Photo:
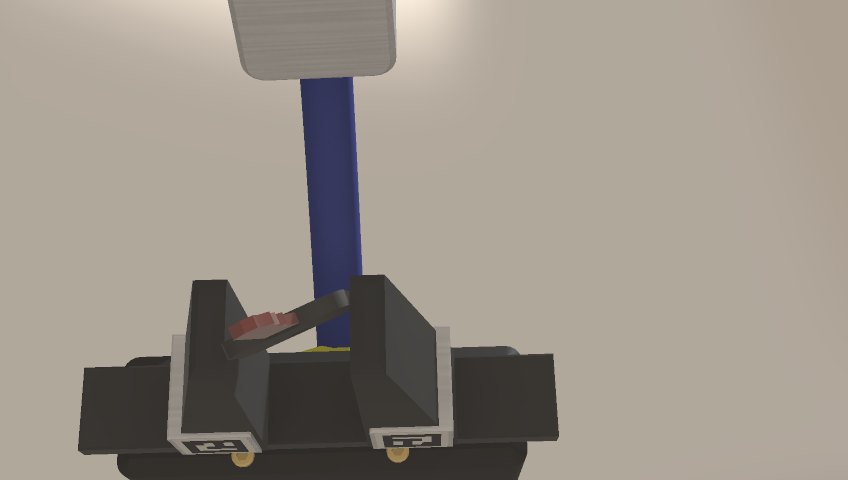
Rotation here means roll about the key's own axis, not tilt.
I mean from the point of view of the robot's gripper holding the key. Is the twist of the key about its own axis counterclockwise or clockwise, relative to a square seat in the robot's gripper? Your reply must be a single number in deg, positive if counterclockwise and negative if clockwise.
-23
